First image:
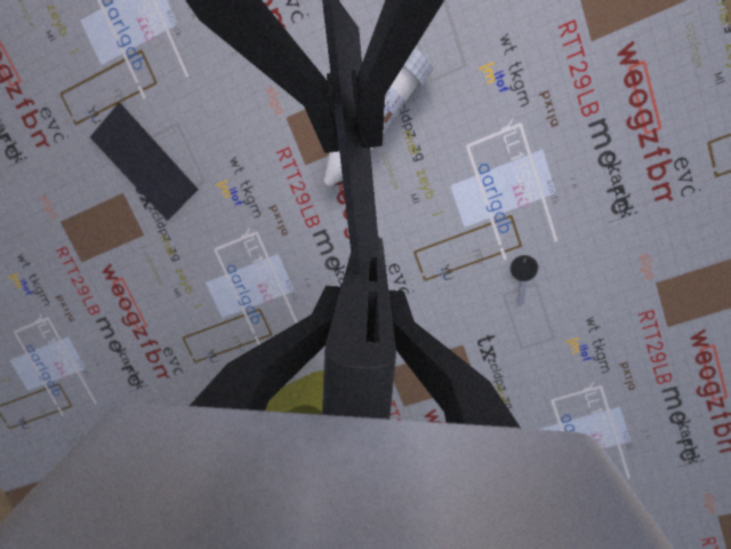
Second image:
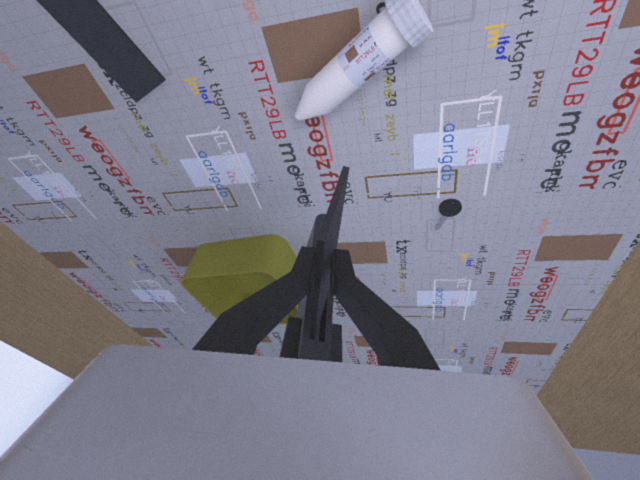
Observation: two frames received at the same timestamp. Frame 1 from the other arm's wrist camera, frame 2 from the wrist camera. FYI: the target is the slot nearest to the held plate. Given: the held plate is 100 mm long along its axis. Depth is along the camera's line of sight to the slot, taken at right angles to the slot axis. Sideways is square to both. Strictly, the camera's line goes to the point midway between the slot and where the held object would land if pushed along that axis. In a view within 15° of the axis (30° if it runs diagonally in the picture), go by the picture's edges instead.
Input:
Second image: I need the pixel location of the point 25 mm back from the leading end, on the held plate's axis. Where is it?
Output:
(323, 288)

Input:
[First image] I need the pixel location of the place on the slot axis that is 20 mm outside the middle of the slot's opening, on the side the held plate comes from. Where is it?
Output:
(376, 224)

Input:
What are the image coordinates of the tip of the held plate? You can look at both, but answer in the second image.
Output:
(321, 308)

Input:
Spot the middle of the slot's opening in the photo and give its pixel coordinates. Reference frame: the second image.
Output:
(324, 308)

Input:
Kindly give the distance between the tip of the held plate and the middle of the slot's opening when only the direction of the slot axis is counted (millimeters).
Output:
4 mm

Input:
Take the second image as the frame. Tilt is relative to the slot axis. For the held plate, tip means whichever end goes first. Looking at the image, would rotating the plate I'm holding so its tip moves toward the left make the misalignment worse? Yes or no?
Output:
No

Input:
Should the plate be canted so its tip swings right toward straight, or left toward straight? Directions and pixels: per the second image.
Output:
Left

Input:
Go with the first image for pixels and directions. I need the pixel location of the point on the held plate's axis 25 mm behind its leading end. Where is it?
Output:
(362, 205)

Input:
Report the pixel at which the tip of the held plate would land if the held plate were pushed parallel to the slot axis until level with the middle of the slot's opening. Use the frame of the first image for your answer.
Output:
(367, 268)

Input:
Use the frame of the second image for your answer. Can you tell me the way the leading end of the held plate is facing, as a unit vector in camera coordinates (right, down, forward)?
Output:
[-0.07, 0.60, 0.80]

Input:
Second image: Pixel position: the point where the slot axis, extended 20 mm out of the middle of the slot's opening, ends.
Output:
(331, 294)

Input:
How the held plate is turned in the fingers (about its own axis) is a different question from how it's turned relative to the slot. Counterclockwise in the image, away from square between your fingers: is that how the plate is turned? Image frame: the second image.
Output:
No

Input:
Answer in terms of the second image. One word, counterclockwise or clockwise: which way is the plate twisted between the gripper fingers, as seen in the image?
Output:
clockwise

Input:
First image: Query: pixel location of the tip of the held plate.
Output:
(367, 260)

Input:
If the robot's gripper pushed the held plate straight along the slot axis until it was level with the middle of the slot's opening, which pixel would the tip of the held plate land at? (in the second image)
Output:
(319, 310)

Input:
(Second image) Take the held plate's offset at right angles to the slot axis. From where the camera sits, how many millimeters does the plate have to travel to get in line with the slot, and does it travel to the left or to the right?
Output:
2 mm, to the right

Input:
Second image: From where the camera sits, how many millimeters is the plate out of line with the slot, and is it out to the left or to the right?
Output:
2 mm, to the left

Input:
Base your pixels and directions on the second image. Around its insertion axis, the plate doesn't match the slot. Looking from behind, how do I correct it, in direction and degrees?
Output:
Counter-clockwise by 11.0°

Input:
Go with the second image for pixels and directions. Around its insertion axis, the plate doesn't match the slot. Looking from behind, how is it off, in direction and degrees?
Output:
Clockwise by 11.0°

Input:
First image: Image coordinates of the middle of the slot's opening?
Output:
(373, 267)

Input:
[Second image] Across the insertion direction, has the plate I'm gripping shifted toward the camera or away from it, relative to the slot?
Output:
It has shifted toward the camera.
